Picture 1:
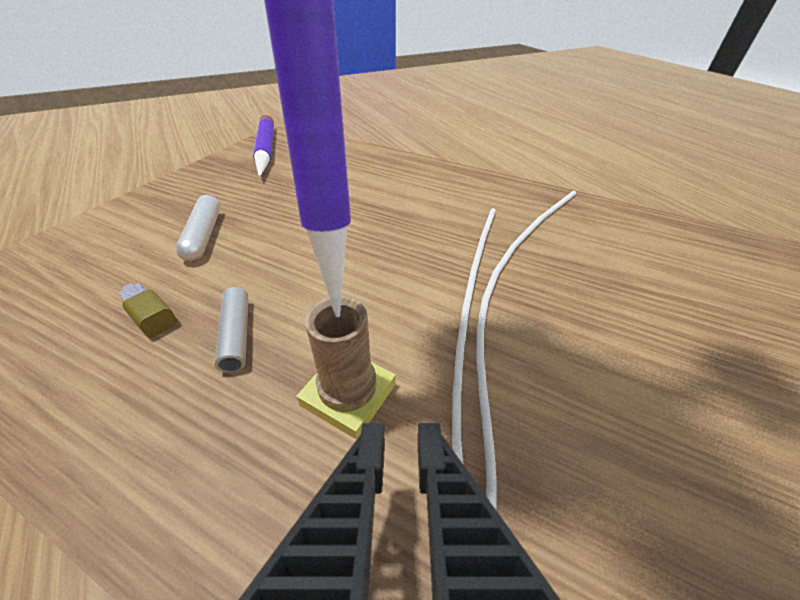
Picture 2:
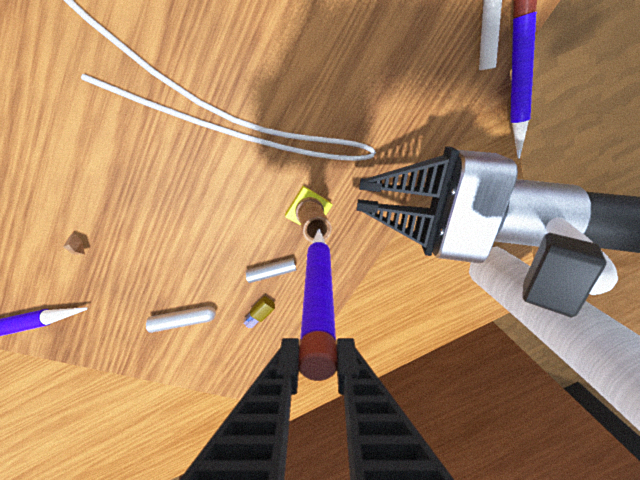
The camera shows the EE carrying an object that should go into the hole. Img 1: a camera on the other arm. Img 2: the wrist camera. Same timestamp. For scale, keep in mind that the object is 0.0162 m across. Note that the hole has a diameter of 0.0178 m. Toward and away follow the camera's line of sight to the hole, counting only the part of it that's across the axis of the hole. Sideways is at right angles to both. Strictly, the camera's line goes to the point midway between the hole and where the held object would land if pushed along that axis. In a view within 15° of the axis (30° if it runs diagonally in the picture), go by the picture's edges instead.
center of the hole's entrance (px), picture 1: [336, 317]
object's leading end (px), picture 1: [337, 315]
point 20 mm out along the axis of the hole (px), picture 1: [330, 279]
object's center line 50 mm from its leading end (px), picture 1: [321, 185]
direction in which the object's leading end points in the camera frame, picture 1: [0.00, 0.83, 0.56]
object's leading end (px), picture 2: [318, 230]
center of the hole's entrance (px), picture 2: [317, 230]
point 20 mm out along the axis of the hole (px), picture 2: [321, 240]
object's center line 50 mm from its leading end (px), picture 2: [318, 260]
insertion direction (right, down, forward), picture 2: [-0.18, -0.42, 0.89]
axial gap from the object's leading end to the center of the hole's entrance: 2.0 mm
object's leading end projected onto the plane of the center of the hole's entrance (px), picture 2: [318, 229]
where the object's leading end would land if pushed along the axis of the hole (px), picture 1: [338, 319]

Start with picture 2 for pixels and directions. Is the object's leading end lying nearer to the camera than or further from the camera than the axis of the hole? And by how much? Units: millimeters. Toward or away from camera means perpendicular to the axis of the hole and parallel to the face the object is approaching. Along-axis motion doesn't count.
nearer, 0.3 mm

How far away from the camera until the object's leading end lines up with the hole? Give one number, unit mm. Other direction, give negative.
0.3

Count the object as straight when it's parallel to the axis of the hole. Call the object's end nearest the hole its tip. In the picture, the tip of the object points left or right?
right

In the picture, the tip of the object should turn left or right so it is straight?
left

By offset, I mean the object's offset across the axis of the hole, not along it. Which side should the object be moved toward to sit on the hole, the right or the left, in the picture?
left

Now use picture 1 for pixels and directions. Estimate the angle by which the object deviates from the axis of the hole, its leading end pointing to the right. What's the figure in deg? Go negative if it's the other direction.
-1
